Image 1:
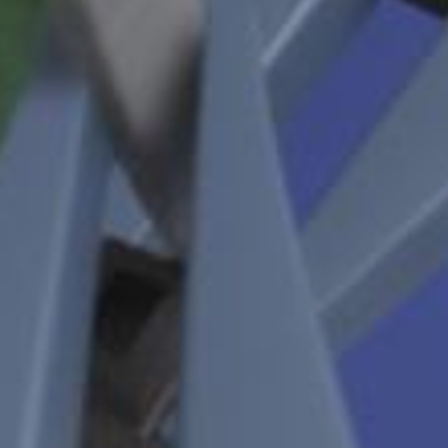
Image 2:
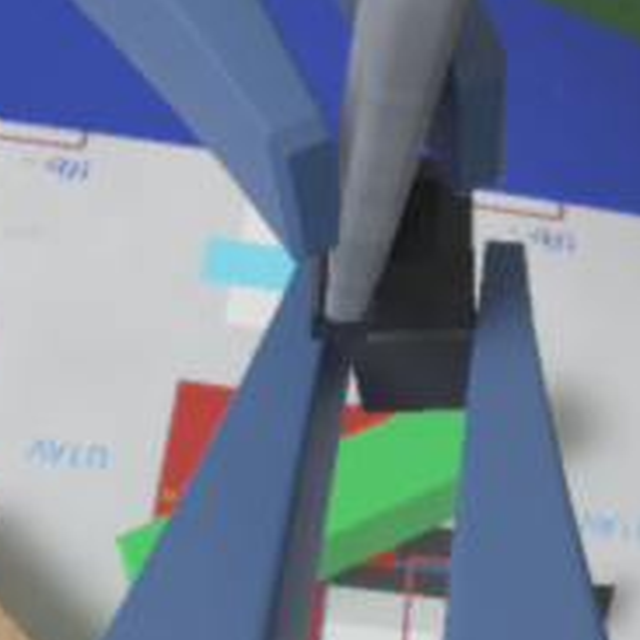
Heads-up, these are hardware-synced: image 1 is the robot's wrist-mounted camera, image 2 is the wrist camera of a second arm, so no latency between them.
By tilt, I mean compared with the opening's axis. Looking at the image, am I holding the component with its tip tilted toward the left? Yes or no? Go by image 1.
No

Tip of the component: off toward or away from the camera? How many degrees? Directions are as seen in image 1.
Toward, 7°

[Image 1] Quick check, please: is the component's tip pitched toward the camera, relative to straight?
Yes

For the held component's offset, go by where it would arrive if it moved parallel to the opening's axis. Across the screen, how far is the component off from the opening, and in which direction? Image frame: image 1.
9.7 mm to the right

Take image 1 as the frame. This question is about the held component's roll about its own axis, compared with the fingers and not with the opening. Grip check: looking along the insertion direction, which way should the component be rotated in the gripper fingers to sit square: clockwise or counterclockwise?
Counterclockwise

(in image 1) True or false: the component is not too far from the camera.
False

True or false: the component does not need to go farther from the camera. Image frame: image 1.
True

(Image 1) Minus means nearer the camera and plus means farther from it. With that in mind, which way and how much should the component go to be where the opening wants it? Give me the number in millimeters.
-4.3 mm
